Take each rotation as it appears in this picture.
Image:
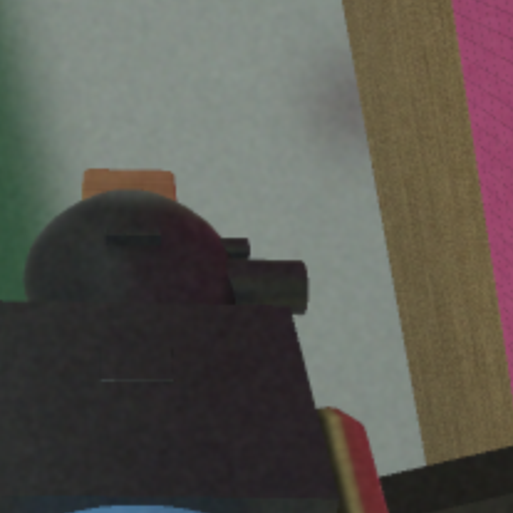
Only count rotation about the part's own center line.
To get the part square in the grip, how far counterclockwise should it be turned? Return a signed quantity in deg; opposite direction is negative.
3
